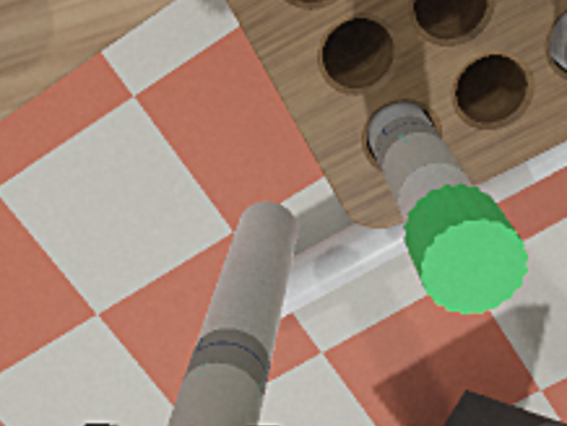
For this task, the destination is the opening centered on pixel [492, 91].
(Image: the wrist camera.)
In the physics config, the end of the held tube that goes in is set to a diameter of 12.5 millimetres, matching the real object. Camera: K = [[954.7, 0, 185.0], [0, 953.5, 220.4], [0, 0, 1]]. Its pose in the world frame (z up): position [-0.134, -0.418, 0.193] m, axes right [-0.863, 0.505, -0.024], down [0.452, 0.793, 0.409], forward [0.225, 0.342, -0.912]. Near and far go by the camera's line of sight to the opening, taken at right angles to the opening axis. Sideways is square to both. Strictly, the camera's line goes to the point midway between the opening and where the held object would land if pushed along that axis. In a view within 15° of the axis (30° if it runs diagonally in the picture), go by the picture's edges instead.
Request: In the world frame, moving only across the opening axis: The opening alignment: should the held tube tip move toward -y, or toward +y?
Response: -y
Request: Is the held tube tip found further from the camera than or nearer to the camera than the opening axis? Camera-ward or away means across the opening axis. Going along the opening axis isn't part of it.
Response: Further
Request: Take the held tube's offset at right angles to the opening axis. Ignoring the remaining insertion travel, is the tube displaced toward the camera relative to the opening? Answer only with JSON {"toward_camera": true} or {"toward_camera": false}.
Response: {"toward_camera": false}
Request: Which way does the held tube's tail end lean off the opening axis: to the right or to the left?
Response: Left
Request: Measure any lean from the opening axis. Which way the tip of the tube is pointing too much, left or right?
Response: It points too much to the right.
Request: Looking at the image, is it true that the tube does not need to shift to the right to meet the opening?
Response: No
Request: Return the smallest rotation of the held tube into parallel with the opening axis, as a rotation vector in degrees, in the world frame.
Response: [-4, -9, 0]
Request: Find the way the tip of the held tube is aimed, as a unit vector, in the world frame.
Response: [-0.15, 0.07, -0.99]
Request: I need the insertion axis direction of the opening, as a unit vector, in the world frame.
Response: [0.00, 0.00, -1.00]
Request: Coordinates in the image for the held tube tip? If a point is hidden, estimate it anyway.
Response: (268, 227)
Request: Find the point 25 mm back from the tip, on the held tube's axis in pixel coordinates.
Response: (252, 284)
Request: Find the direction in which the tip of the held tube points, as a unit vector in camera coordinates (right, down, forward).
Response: [0.19, -0.41, 0.89]
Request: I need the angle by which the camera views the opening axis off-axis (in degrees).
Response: 23
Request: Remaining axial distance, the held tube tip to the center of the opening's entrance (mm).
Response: 2 mm
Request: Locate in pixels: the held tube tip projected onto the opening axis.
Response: (495, 94)
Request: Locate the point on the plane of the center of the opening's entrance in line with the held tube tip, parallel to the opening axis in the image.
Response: (268, 223)
